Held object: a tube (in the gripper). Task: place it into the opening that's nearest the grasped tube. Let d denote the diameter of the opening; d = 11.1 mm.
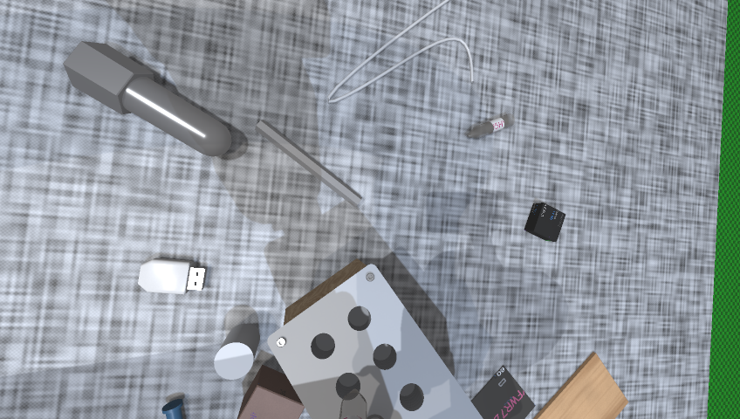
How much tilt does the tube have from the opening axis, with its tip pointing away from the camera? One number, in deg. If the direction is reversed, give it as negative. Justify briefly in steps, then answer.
Tip at (354, 391)
10 mm back along its center line: (353, 407)
If it were straight, that would be at (355, 400)
The difference has a component of 7.4 px further from the camera
At about 3.0 px/mm, that's 7.4 / 3.0 = 2.5 mm
Its back end leans asin(2.5 / 10) = 14° that way, so its tip points nearer to the camera
Answer: -14
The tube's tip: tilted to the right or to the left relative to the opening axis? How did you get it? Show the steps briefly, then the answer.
Tip at (354, 391)
10 mm back along its center line: (353, 407)
If it were straight, that would be at (355, 400)
The difference has a component of 1.4 px to the left
At about 2.64 px/mm, that's 1.4 / 2.64 = 0.5 mm
Its back end leans asin(0.5 / 10) = 3° that way, so its tip points to the right
Answer: Right
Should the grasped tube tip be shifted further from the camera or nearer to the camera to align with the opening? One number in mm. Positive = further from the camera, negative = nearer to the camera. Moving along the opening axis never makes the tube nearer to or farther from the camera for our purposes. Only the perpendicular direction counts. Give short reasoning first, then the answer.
Tip at (354, 391), opening at (348, 386)
Gap along the axis ≈ 10.7 mm
Pushed straight in, it lands at (354, 384)
Its miss has a component of 1.9 px nearer to the camera
Scale that way ≈ 2.51 px/mm
Offset = 1.9 / 2.51 = 0.8 mm
Answer: 0.8
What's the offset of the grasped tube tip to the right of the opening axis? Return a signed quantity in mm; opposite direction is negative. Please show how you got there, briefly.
Tip at (354, 391), opening at (348, 386)
Gap along the axis ≈ 10.7 mm
Pushed straight in, it lands at (354, 384)
Its miss has a component of 6.5 px to the right
Scale that way ≈ 2.24 px/mm
Offset = 6.5 / 2.24 = 2.9 mm
Answer: 2.9
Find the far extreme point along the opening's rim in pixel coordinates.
(348, 400)
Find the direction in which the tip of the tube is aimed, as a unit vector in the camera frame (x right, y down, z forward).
[-0.01, 0.02, 1.00]
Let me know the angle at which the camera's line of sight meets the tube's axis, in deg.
31 deg
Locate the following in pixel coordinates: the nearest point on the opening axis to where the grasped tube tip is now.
(347, 394)
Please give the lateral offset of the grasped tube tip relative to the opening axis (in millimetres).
3.0 mm
